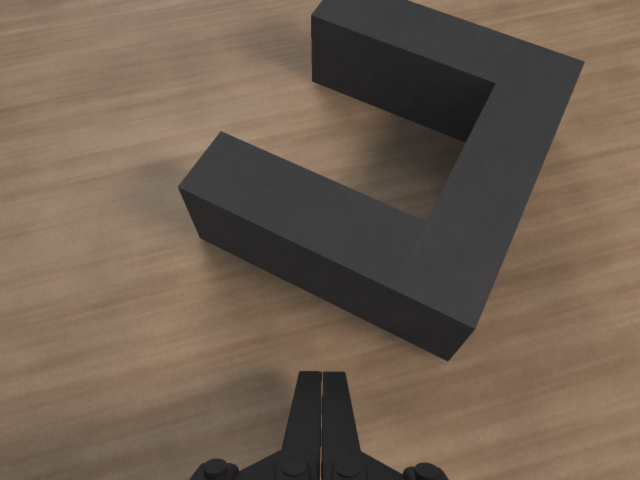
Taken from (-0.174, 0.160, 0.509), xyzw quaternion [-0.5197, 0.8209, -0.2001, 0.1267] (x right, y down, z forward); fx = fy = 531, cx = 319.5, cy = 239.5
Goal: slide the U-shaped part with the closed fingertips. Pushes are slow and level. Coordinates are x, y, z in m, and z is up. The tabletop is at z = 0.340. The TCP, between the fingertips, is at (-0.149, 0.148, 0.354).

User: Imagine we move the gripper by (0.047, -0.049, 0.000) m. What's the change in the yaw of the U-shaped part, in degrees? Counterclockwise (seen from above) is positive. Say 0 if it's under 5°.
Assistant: 0

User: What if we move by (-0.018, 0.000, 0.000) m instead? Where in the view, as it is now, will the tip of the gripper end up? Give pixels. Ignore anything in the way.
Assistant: (350, 470)

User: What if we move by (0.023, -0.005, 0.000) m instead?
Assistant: (304, 329)

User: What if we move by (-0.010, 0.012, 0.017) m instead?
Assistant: (294, 458)

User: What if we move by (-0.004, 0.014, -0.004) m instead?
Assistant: (281, 446)

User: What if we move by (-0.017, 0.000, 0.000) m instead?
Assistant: (348, 466)
